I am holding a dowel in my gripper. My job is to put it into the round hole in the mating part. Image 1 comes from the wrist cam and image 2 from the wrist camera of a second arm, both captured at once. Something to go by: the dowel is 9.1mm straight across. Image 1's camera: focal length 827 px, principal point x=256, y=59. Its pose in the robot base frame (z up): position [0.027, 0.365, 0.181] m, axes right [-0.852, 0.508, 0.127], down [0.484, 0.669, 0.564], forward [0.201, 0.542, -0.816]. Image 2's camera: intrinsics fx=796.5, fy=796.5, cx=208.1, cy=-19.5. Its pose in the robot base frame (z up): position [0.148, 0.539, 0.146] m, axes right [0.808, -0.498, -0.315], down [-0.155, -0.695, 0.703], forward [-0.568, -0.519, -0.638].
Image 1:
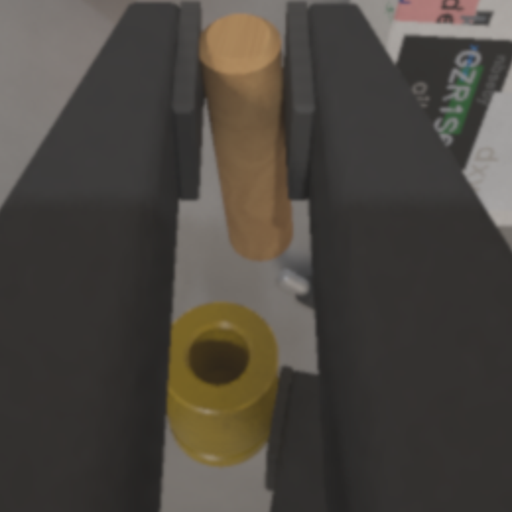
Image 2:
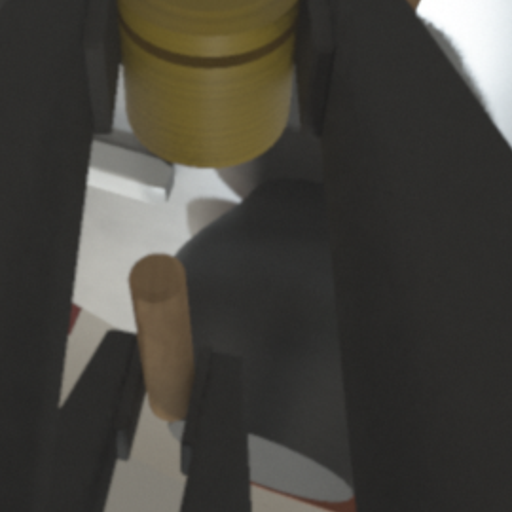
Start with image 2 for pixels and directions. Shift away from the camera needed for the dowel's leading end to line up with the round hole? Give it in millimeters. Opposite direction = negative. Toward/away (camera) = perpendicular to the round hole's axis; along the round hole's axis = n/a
1

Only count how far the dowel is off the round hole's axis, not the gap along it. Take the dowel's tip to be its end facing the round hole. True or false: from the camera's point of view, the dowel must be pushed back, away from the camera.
True

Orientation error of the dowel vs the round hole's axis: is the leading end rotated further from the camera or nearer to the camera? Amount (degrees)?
Further, 4°

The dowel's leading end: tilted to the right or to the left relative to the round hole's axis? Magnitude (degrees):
Left, 3°

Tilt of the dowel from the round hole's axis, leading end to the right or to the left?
Left
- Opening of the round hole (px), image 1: x=219, y=353
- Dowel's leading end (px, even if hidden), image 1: x=261, y=237
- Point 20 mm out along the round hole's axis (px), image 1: x=215, y=291
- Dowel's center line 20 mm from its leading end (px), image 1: x=251, y=150
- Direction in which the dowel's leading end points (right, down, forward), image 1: [0.07, 0.69, 0.72]
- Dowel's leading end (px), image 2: x=156, y=272
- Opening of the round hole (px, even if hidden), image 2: x=207, y=104
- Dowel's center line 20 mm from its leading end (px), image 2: x=165, y=341
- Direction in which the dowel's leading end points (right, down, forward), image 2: [-0.04, -0.81, -0.58]
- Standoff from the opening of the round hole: 39 mm
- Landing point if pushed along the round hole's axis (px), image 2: x=146, y=112
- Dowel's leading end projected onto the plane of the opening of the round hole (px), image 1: x=260, y=369
